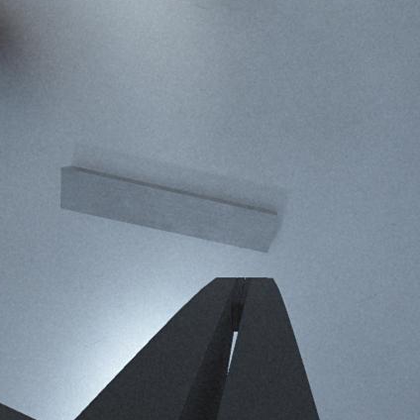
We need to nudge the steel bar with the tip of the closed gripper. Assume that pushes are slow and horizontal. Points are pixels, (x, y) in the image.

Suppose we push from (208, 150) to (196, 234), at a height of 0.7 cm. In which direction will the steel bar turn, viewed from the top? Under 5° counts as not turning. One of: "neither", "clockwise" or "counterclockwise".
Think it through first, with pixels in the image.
In the image, it goes mostly down.
The center of mass is at (171, 210).
The push's line passes right of the center of mass.
Pushing down, right of the center of mass, turns it clockwise.
Answer: clockwise
